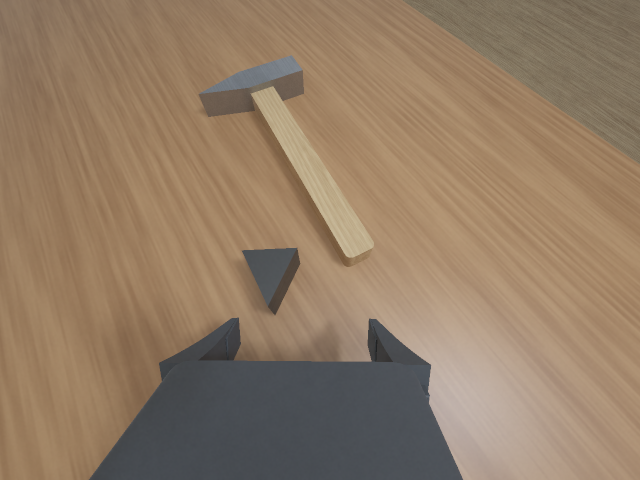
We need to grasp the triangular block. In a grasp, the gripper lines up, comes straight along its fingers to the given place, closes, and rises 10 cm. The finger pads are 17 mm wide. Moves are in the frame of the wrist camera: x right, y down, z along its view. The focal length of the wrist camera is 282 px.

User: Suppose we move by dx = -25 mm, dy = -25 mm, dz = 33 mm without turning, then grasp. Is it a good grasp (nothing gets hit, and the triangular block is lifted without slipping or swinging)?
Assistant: Yes

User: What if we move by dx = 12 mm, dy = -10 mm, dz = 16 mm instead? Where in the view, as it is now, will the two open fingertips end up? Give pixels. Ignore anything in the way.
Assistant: (265, 307) and (382, 308)
